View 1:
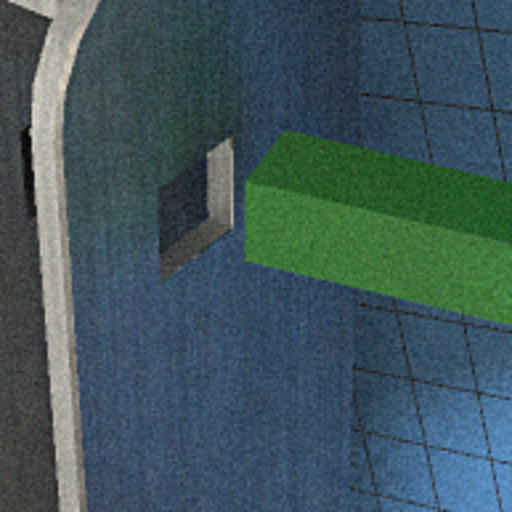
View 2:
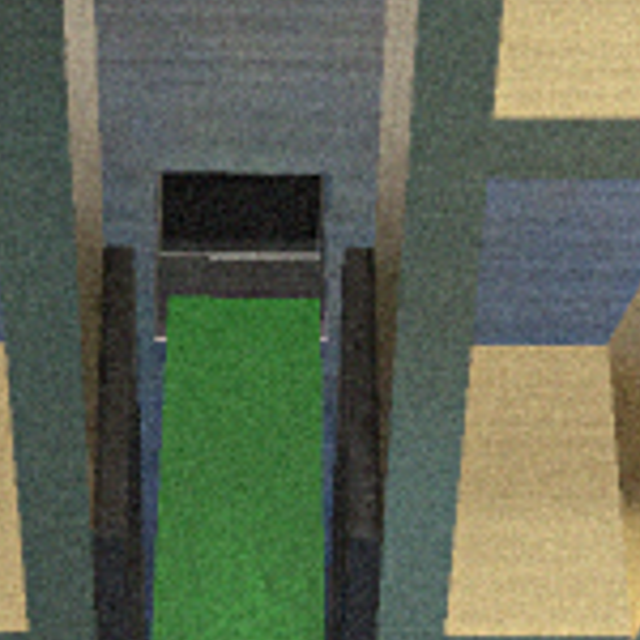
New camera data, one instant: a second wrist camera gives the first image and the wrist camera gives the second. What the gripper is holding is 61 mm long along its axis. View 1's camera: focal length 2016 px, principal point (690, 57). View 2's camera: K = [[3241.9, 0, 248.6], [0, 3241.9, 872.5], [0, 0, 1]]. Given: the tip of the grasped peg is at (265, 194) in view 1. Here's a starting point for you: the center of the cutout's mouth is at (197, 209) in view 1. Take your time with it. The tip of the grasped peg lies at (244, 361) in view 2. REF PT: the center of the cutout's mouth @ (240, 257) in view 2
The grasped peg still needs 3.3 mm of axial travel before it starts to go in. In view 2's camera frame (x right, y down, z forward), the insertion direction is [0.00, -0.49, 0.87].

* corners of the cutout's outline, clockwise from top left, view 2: (155, 174), (327, 175), (324, 338), (156, 337)
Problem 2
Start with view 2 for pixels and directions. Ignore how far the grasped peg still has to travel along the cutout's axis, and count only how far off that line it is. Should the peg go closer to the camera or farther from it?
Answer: Closer
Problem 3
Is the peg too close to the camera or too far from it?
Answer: Too far
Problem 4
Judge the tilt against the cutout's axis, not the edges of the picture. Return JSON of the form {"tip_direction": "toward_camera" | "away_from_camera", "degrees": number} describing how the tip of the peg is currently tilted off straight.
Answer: {"tip_direction": "toward_camera", "degrees": 13.7}
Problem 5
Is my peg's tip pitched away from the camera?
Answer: No.
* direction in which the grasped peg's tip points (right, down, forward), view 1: [-0.97, -0.21, 0.14]
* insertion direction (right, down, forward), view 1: [-0.89, -0.31, 0.34]
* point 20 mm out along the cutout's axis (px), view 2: (241, 392)
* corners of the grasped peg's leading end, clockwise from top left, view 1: (285, 129), (284, 207), (245, 260), (245, 181)
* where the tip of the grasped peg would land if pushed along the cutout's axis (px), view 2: (243, 339)
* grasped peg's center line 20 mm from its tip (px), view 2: (239, 595)
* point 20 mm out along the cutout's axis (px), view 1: (403, 297)
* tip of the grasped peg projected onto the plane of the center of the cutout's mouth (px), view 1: (232, 181)
